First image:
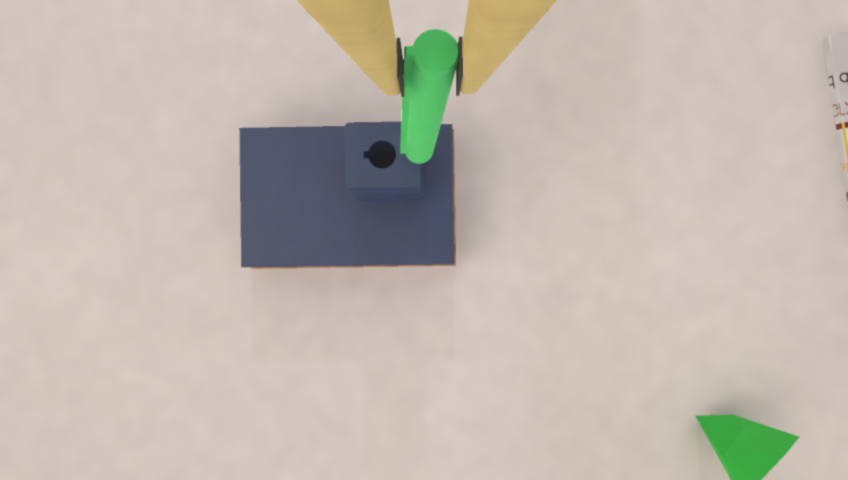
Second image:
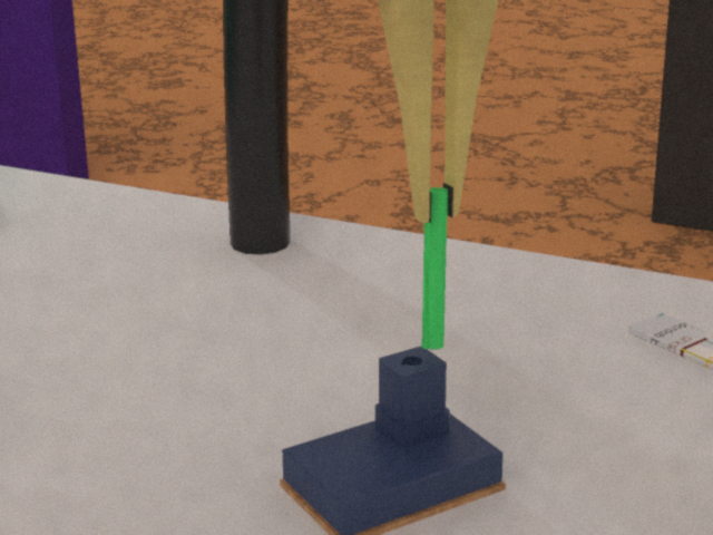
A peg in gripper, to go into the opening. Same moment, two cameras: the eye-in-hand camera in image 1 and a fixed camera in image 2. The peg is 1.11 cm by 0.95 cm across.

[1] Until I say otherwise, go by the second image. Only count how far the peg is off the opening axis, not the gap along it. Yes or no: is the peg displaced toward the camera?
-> No
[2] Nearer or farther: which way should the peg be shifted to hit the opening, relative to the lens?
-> Nearer
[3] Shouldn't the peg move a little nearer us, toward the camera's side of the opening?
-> Yes
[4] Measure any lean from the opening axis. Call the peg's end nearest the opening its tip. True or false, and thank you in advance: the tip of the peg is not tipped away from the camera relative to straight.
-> True
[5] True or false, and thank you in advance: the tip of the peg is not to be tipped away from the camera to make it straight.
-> False
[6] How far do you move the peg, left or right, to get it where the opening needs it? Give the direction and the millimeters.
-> 10.2 mm left
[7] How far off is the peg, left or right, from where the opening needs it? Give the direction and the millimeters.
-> 10.2 mm right
